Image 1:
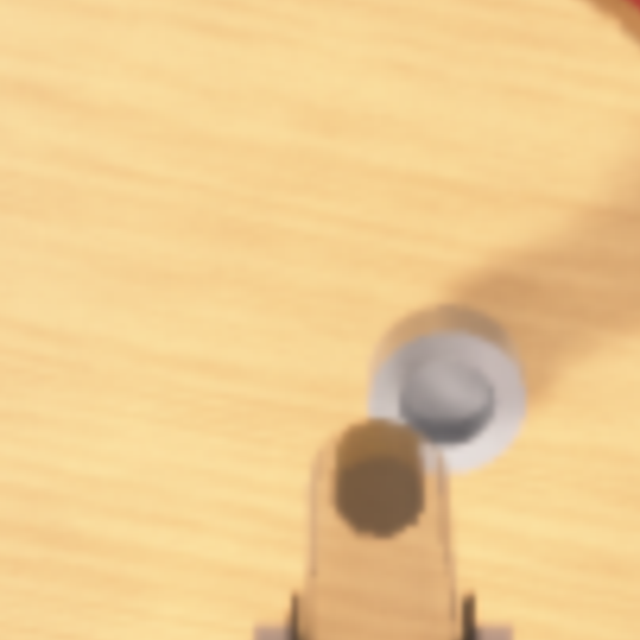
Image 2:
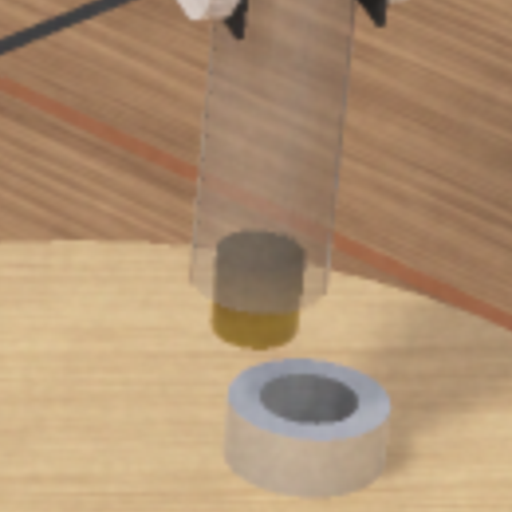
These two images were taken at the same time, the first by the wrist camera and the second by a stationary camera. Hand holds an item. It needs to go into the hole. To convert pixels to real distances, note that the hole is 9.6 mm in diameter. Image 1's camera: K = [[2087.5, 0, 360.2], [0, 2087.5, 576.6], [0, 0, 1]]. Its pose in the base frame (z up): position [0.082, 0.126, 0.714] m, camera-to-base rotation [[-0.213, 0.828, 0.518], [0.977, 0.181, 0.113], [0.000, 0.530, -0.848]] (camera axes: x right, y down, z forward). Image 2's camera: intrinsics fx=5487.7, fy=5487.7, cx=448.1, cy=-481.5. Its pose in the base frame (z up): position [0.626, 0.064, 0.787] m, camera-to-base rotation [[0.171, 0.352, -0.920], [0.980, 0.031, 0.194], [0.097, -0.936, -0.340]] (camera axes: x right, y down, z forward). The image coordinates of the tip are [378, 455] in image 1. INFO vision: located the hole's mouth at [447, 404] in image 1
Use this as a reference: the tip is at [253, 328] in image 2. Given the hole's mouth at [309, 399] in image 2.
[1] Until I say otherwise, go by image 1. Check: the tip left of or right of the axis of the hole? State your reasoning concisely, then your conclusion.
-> Tip at [378, 455], hole at [447, 404]
Gap along the axis ≈ 8.8 mm
Pushed straight in, it lands at [378, 412]
Its miss has a component of 69.5 px left
Scale that way ≈ 10.14 px/mm
Offset = 69.5 / 10.14 = 6.9 mm
Answer: left
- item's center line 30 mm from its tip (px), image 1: [381, 629]
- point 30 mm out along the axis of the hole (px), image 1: [459, 564]
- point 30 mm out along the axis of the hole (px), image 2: [337, 116]
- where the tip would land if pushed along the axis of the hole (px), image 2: [245, 411]
